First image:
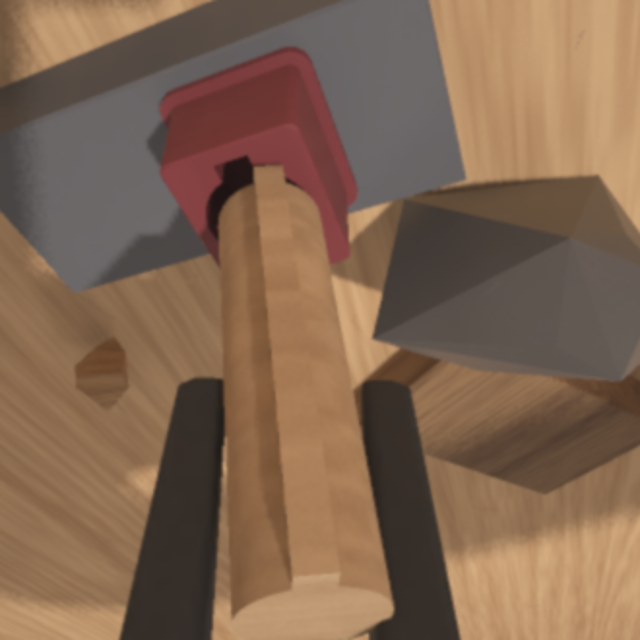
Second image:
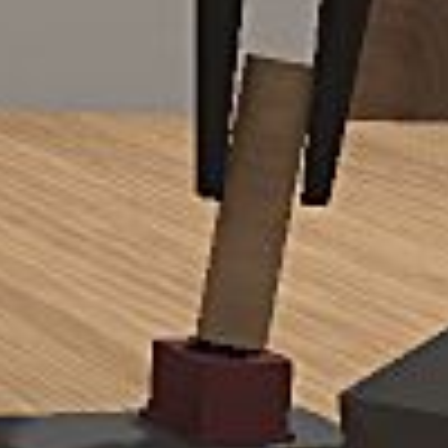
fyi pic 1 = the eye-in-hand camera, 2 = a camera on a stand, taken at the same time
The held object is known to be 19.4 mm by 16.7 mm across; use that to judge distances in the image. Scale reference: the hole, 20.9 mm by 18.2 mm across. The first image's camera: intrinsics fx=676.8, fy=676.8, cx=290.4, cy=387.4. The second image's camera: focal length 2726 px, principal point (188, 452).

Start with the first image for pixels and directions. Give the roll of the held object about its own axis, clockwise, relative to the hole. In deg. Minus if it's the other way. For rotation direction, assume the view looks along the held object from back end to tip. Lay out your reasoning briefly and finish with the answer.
Across its tip, its midline runs from (219, 228) to (320, 223)
Matched to the hole, that would run from (223, 243) to (317, 208)
So it's rolled about 21° clockwise
So: 21
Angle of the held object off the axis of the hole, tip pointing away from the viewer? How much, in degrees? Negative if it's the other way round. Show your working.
If it were straight, the held object would be seen about 40° from end-on
It's seen about 37° from end-on
Its back end leans 40 - 37 = 3° toward the viewer, so its tip points away from the viewer
So: 3
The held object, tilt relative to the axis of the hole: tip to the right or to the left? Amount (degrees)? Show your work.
Tip at (269, 225)
50 mm back along its center line: (298, 490)
If it were straight, that would be at (255, 502)
The difference has a component of 41.5 px to the right
At about 8.42 px/mm, that's 41.5 / 8.42 = 4.9 mm
Its back end leans asin(4.9 / 50) = 6° that way, so its tip points to the left
So: 6 degrees left
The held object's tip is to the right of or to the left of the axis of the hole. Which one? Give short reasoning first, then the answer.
Tip at (269, 225), hole at (260, 217)
Gap along the axis ≈ 2.0 mm
Pushed straight in, it lands at (270, 217)
Its miss has a component of 10.0 px to the right
Scale that way ≈ 6.05 px/mm
Offset = 10.0 / 6.05 = 1.7 mm
So: right
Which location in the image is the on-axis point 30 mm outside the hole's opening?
(251, 359)
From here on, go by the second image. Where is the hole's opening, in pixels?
(223, 349)
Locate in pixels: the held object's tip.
(231, 341)
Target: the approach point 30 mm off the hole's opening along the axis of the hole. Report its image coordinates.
(233, 220)
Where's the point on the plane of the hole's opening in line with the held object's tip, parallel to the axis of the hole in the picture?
(230, 349)
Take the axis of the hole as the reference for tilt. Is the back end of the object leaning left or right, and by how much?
Right, 5°
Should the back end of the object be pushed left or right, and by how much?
Left, 5°
